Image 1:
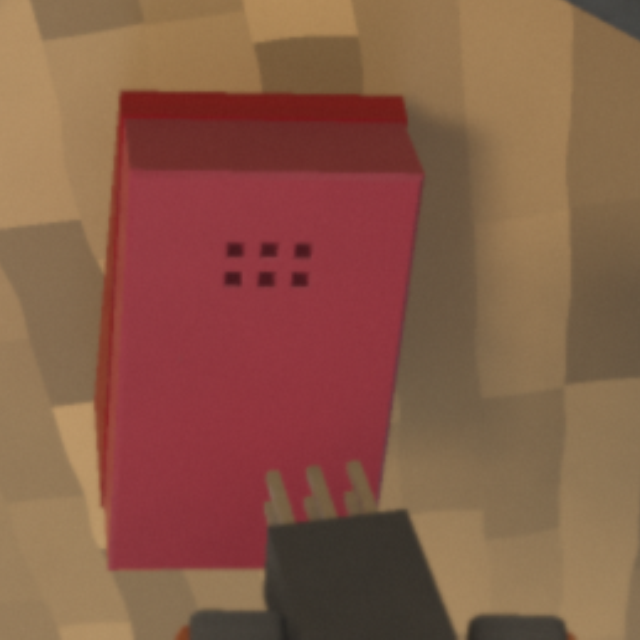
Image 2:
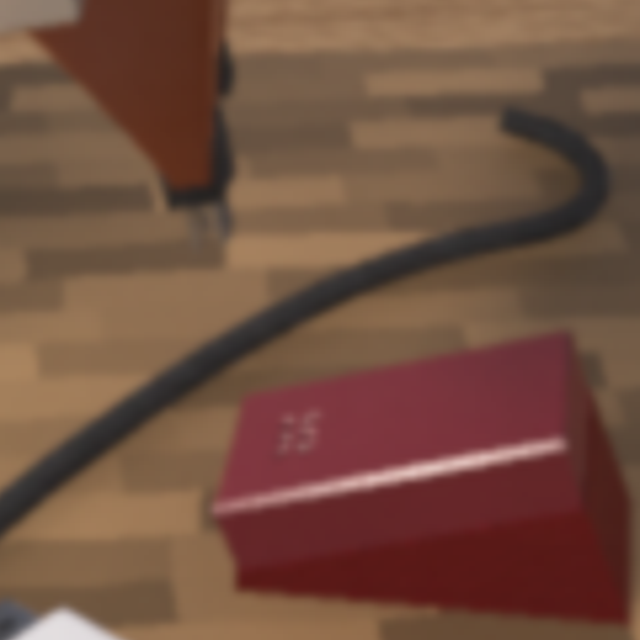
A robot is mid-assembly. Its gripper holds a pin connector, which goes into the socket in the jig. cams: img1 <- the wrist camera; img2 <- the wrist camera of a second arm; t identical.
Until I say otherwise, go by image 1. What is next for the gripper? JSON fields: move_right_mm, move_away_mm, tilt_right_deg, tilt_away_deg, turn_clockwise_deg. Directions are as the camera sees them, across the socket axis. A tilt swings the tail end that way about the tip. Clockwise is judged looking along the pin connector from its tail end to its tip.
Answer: {"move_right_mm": 0.6, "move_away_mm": 0.4, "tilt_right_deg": -5, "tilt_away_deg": -7, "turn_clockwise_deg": 3}
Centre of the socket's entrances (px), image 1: [269, 265]
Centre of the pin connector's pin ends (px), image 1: [311, 485]
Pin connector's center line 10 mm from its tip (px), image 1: [342, 576]
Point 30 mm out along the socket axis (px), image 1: [311, 453]
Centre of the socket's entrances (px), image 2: [295, 436]
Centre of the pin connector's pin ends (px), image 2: [214, 240]
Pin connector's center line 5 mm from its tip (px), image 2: [206, 206]
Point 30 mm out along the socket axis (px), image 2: [227, 264]
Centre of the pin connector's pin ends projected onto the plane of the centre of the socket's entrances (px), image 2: [293, 439]
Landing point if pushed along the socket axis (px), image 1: [262, 264]
